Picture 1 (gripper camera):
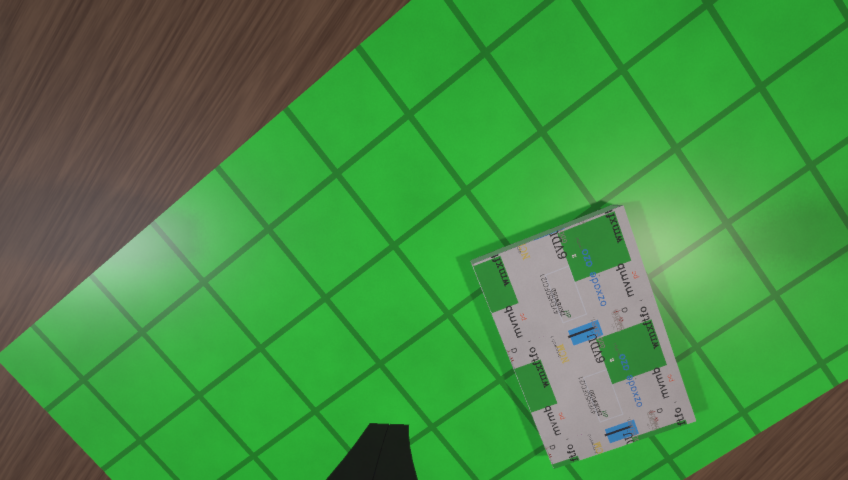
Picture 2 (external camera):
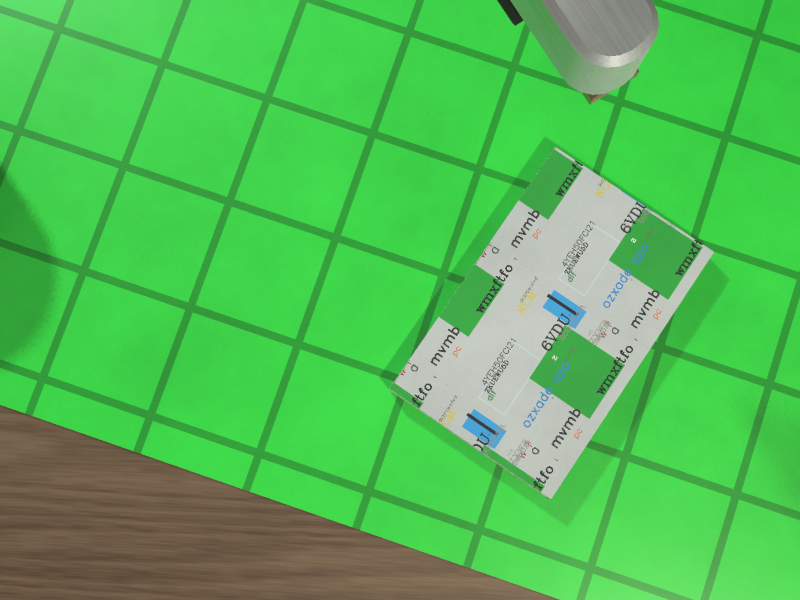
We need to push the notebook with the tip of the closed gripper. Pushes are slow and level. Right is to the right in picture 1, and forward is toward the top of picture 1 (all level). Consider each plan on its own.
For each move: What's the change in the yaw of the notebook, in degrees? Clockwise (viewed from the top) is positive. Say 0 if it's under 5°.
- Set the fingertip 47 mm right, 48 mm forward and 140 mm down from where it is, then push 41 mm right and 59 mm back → 0
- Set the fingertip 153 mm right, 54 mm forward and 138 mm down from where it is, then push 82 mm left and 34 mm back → -31
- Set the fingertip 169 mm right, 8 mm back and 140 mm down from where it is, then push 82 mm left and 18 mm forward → -32
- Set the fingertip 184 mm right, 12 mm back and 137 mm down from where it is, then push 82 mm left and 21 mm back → 0
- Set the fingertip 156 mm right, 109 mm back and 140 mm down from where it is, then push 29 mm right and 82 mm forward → -31
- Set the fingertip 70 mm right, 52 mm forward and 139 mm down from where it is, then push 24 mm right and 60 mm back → 0
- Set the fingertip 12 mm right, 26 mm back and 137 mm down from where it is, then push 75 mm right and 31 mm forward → 25
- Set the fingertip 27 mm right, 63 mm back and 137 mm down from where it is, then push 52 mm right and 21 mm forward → 0
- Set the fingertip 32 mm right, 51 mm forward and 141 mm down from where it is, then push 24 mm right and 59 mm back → -11
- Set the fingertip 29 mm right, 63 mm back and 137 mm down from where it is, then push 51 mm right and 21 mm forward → 0
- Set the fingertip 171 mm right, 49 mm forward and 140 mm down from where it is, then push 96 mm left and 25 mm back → -30
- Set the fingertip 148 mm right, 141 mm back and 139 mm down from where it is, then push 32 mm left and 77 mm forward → 0
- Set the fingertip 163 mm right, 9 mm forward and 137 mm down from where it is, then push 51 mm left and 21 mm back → -12
